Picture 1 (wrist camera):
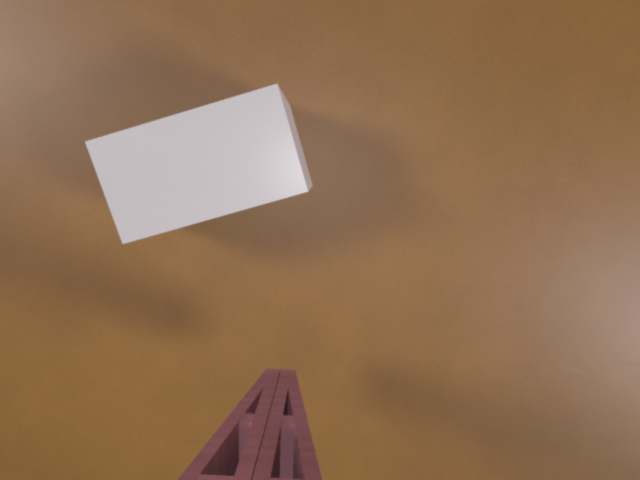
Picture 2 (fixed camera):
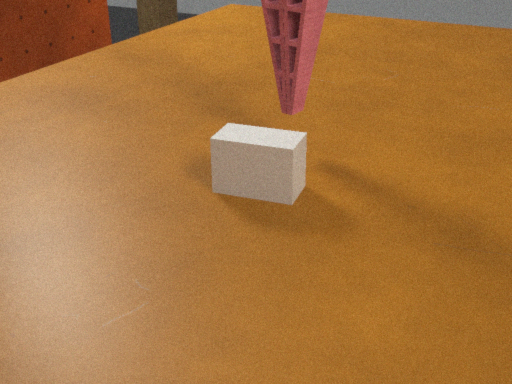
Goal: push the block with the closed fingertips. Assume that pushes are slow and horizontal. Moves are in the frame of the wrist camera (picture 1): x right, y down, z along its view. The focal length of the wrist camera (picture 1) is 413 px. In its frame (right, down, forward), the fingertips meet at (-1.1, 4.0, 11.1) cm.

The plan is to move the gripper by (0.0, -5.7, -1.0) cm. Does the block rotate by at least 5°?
Yes.
